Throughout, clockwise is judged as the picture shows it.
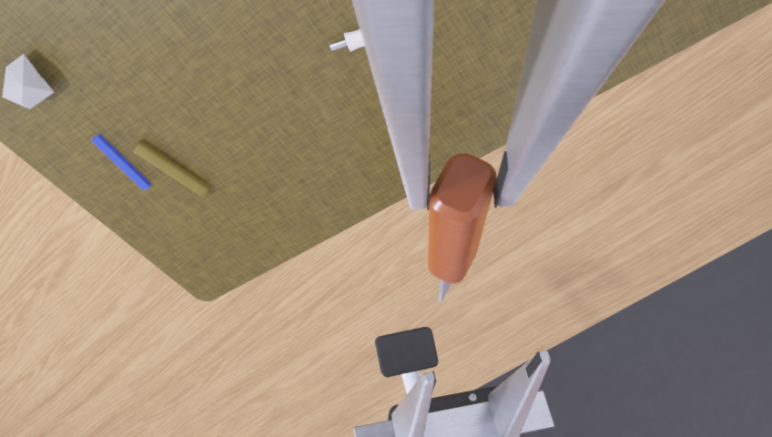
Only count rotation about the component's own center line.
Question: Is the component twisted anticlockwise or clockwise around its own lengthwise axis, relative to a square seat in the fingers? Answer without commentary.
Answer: clockwise

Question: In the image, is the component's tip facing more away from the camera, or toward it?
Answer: away

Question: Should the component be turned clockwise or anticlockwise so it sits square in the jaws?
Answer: anticlockwise
